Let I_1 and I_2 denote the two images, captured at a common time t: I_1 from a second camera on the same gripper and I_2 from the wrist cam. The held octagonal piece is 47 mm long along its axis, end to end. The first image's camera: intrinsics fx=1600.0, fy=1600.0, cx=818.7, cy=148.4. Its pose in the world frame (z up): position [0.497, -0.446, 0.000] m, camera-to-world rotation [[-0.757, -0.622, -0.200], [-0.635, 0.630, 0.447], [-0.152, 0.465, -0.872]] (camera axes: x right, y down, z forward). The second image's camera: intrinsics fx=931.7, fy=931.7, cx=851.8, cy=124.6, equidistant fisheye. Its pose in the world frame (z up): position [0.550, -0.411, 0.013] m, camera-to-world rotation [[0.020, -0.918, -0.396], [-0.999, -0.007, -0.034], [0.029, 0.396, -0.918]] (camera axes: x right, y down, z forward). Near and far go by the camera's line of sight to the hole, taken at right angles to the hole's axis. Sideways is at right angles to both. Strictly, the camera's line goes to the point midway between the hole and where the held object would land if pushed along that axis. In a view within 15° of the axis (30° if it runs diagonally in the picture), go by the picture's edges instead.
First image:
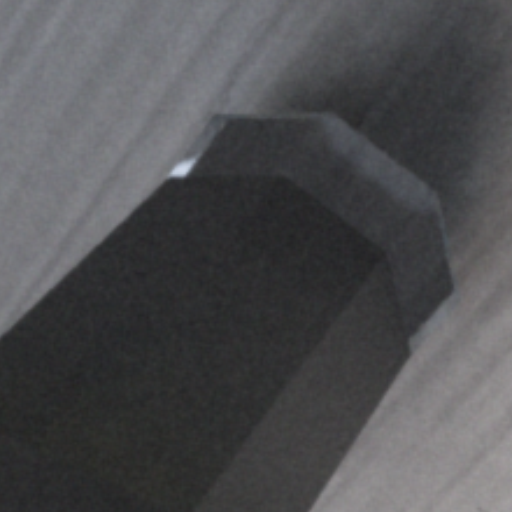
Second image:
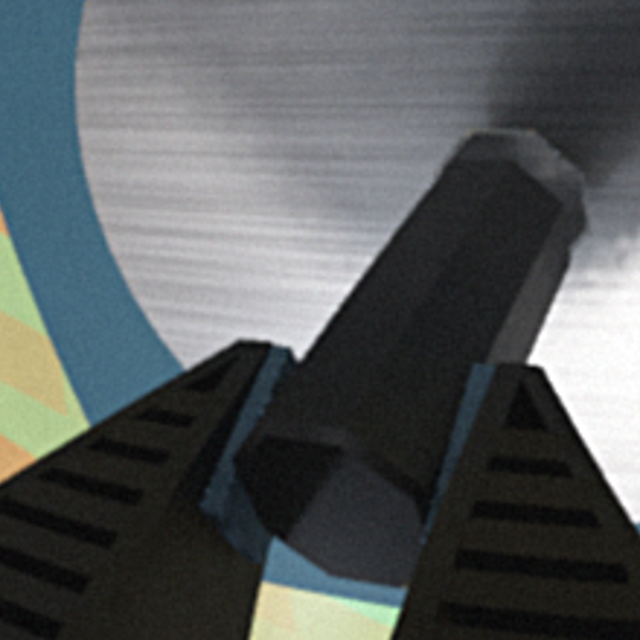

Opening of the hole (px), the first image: (309, 246)
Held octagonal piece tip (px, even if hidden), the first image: (270, 294)
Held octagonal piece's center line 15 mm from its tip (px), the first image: (149, 440)
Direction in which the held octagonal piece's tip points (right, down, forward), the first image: [0.15, -0.47, 0.87]
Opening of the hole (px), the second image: (511, 203)
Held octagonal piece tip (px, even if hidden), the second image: (497, 226)
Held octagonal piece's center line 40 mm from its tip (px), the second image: (365, 455)
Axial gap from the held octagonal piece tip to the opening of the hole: 5.9 mm
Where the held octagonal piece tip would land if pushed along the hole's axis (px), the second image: (511, 203)
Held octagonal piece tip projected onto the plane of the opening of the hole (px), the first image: (309, 247)
